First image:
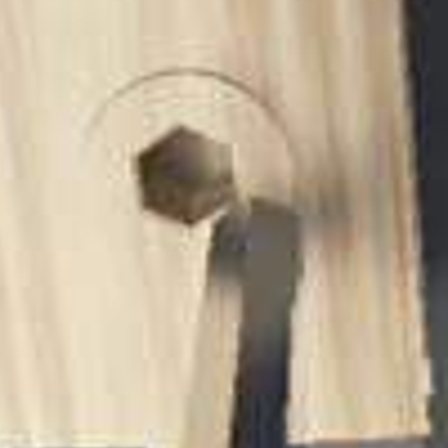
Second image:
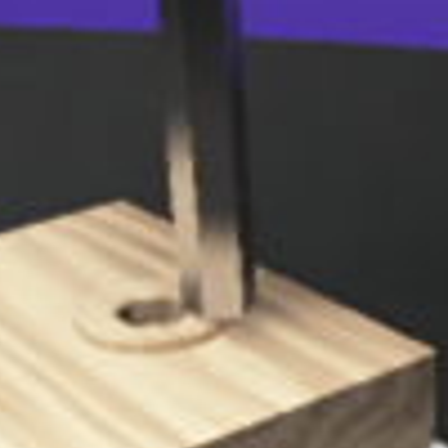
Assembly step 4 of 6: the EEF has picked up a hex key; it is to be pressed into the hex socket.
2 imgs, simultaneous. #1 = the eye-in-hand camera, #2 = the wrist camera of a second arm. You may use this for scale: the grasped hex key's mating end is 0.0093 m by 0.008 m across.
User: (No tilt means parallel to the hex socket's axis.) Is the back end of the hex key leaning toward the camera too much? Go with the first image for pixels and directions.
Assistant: No
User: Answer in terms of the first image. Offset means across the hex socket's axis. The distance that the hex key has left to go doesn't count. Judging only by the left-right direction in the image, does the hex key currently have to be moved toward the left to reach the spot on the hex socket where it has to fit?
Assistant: Yes
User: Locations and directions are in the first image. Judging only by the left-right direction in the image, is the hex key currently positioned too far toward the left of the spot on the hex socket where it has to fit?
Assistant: No
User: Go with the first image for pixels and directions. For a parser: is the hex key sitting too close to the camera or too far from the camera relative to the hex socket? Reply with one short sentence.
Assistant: It is too far from the camera.
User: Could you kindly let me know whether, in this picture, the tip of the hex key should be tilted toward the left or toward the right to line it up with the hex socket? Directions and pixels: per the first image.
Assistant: The tip should be tilted toward the left.
